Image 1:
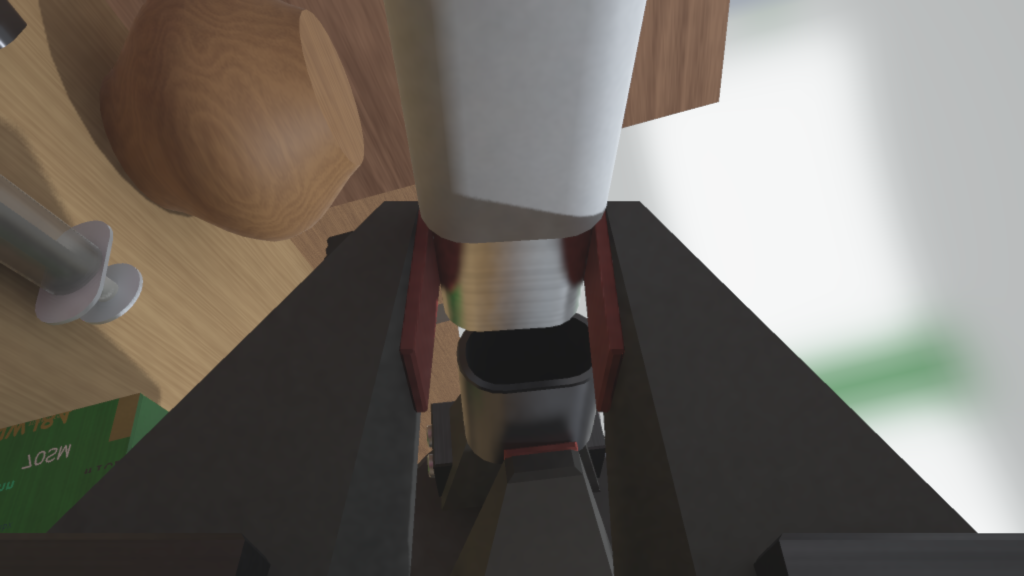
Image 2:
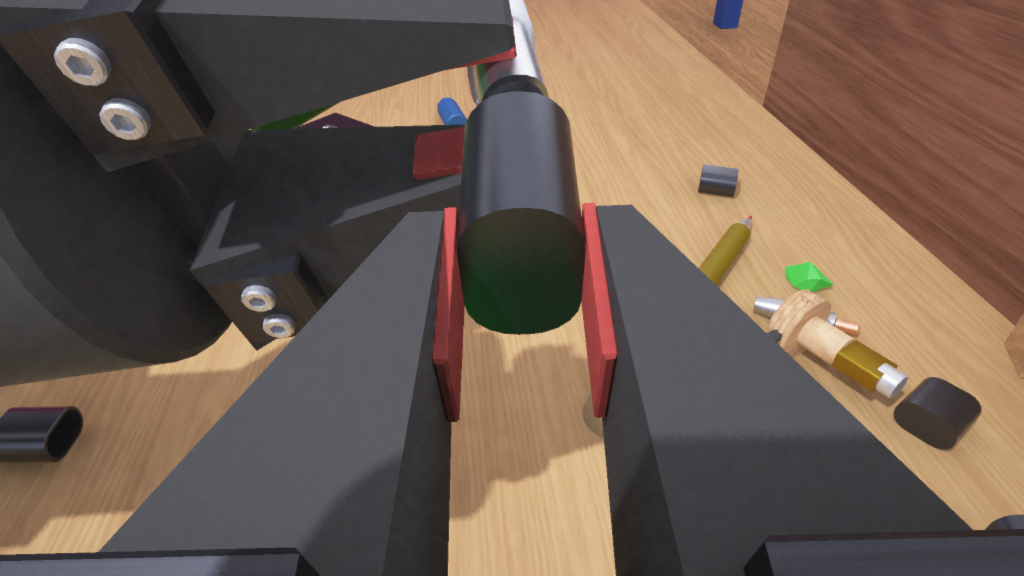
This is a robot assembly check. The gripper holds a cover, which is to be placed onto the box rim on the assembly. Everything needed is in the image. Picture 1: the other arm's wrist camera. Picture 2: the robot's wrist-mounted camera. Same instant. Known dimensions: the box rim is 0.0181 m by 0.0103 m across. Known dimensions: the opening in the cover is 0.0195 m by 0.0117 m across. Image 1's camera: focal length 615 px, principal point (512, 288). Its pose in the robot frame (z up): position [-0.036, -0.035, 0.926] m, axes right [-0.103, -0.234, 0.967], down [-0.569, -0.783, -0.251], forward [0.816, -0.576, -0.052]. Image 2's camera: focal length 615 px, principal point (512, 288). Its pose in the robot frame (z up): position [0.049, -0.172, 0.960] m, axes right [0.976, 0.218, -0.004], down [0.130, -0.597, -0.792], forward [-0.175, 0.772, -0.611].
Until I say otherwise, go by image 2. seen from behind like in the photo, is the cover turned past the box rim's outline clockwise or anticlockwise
clockwise
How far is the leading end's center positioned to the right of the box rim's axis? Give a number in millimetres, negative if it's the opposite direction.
-1
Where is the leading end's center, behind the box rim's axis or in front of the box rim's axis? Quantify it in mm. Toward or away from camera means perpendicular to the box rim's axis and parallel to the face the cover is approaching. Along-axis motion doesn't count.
in front, 3 mm
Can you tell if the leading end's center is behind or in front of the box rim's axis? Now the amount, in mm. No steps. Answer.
in front, 3 mm
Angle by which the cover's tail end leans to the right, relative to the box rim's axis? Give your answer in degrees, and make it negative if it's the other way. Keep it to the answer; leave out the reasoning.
-7
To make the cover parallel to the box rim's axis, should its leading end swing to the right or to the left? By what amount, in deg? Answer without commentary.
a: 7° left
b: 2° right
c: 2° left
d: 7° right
a
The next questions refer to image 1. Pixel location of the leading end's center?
(531, 348)
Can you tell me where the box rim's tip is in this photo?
(511, 296)
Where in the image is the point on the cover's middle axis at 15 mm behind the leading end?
(529, 402)
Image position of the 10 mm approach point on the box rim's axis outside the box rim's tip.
(511, 334)
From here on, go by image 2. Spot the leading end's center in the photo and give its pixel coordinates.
(518, 160)
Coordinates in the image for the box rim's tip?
(517, 127)
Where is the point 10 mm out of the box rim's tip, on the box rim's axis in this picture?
(527, 167)
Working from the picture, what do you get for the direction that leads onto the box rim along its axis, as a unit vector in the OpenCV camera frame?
[-0.14, -0.75, 0.65]
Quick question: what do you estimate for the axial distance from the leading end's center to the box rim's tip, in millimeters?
12 mm
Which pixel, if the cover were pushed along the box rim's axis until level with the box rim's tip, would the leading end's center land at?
(506, 112)
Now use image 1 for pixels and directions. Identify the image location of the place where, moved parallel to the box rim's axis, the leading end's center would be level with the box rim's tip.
(534, 303)
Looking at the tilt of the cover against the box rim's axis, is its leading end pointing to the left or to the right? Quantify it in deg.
left, 1°
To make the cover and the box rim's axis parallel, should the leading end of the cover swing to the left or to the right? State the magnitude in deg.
right, 1°
